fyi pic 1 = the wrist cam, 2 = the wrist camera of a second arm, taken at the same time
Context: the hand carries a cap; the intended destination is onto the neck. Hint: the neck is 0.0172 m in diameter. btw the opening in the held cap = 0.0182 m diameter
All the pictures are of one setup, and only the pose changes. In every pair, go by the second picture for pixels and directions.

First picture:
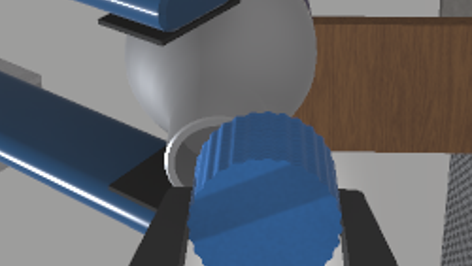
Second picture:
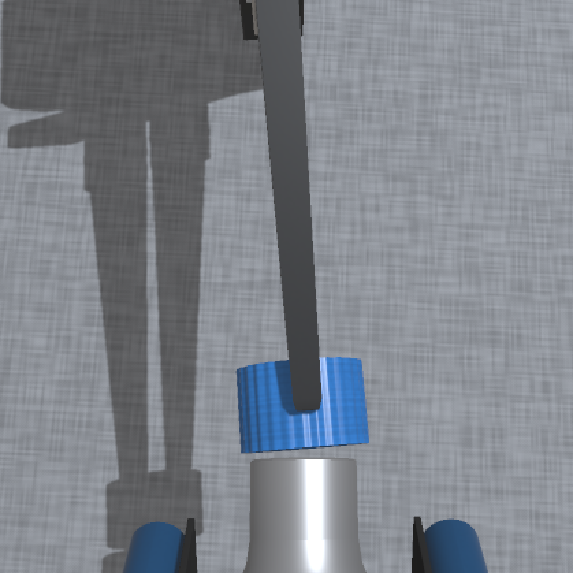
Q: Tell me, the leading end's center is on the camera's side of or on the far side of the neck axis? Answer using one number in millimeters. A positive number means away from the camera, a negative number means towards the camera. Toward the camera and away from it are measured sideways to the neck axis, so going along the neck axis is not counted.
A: +7.3
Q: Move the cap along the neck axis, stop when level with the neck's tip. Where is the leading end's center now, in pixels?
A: (305, 462)
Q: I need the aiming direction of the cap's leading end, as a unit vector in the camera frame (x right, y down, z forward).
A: [0.08, 0.96, -0.26]

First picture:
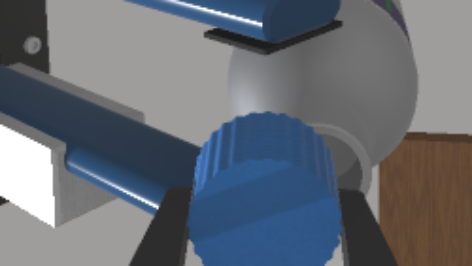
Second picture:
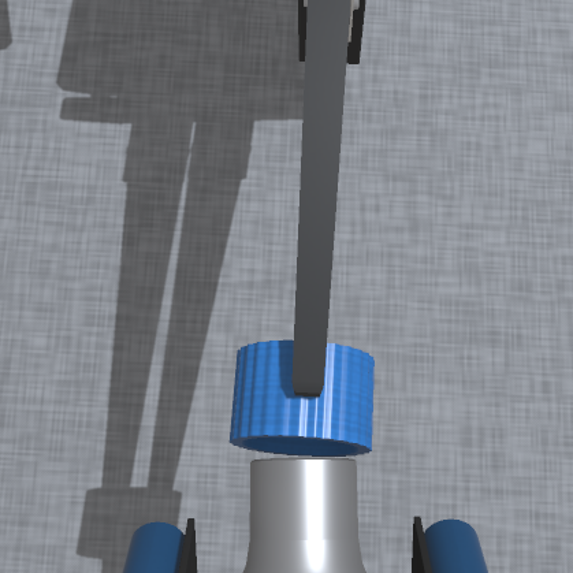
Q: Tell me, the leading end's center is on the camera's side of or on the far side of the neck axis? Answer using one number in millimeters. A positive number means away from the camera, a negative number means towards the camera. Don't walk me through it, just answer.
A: -8.1
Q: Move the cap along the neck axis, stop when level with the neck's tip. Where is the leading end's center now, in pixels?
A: (300, 457)
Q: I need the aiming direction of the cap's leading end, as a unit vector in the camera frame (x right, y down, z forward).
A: [-0.06, 0.93, -0.37]

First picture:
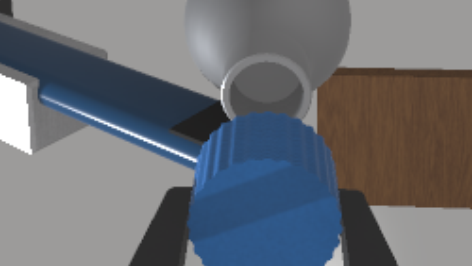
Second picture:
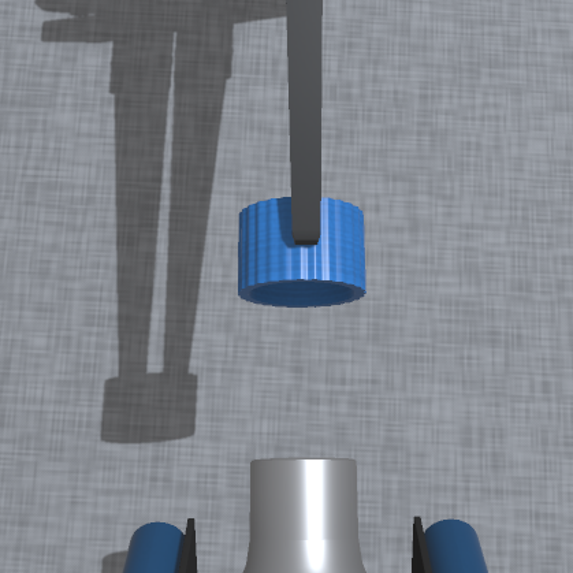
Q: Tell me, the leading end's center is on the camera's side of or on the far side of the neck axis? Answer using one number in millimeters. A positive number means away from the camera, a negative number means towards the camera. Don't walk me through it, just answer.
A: 0.0
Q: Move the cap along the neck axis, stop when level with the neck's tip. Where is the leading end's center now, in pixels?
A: (303, 460)
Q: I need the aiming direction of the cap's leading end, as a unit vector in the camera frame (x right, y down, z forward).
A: [0.01, 0.95, -0.30]
